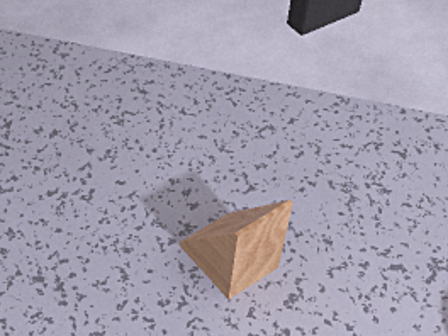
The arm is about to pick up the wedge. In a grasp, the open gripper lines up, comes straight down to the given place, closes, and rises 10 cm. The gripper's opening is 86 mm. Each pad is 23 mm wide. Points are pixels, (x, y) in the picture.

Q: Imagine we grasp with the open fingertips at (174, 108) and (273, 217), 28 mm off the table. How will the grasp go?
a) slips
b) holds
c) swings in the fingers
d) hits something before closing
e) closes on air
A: d
